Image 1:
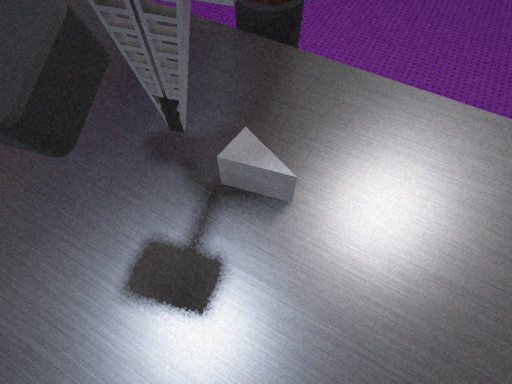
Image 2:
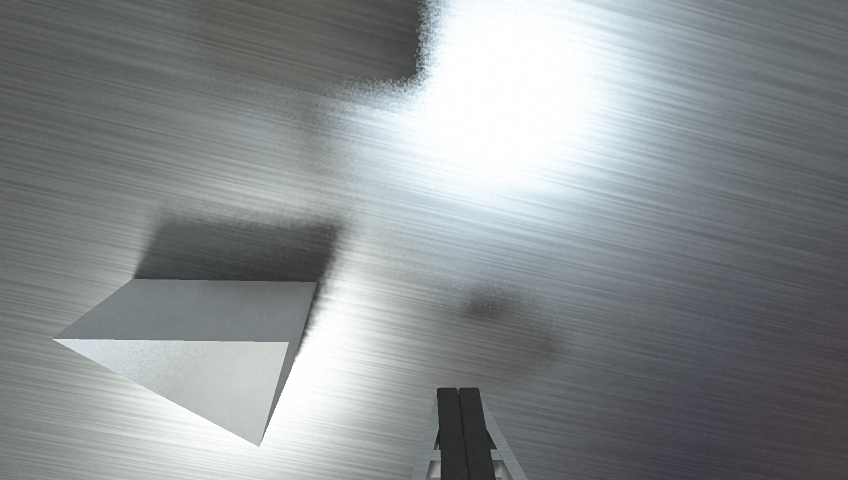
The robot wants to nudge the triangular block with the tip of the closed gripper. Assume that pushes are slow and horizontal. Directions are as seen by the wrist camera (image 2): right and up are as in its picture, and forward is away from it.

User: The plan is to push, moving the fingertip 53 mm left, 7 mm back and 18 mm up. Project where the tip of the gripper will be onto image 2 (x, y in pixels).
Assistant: [277, 341]

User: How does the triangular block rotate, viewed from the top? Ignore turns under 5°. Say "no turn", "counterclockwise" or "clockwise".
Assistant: counterclockwise

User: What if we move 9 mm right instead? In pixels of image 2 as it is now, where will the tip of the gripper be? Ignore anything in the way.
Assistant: [486, 396]

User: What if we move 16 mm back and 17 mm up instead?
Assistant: [461, 351]

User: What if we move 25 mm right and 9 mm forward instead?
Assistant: [534, 387]

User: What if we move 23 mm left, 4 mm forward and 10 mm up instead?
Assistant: [382, 360]
